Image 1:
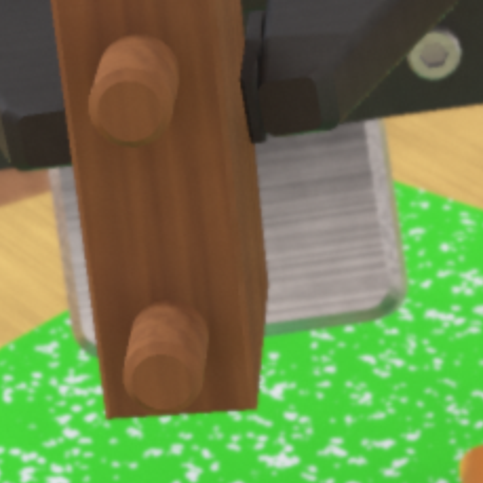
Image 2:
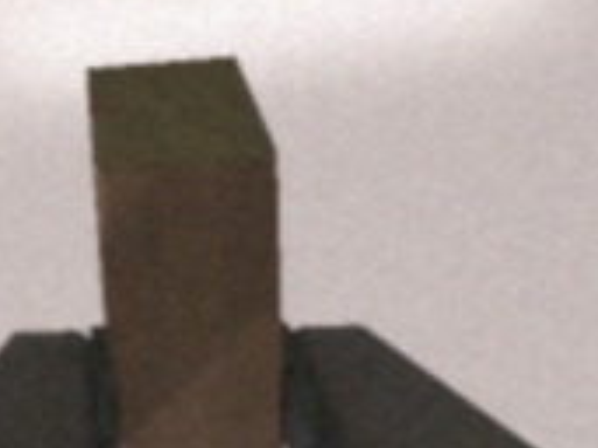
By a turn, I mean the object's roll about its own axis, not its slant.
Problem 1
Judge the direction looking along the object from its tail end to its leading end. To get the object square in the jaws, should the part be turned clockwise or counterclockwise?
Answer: clockwise
